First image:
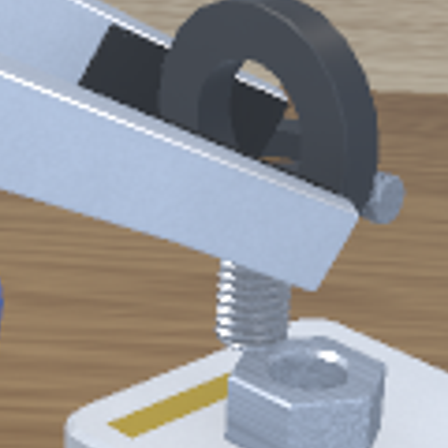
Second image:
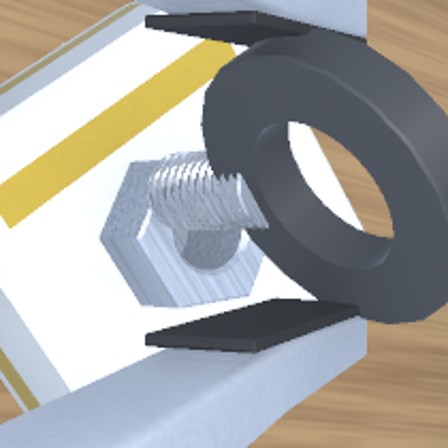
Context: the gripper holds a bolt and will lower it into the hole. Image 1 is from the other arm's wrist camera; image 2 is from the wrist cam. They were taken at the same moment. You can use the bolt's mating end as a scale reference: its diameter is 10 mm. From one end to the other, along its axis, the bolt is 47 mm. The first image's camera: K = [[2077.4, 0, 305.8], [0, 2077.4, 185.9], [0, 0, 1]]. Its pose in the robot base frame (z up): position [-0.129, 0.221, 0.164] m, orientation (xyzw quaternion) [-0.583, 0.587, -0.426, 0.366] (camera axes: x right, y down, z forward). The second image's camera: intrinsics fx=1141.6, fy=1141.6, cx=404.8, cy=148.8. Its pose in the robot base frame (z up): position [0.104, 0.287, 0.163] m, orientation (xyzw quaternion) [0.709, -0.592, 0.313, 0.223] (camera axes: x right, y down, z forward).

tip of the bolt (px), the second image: [178, 191]

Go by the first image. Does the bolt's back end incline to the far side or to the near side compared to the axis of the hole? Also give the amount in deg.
0°
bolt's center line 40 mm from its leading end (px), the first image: [269, 52]
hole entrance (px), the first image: [308, 368]
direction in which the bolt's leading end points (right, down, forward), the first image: [-0.07, 0.93, 0.36]
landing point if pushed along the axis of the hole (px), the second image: [166, 192]
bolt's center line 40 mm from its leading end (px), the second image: [404, 178]
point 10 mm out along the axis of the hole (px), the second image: [259, 229]
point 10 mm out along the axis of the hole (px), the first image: [313, 300]
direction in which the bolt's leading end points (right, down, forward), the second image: [-0.71, 0.06, 0.70]

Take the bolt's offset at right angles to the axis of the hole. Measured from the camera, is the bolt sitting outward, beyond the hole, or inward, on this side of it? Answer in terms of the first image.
Outward

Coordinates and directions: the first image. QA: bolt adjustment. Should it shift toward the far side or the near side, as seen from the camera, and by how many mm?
Near side, 3 mm
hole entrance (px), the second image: [212, 229]
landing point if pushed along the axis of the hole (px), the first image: [250, 354]
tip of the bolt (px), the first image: [251, 336]
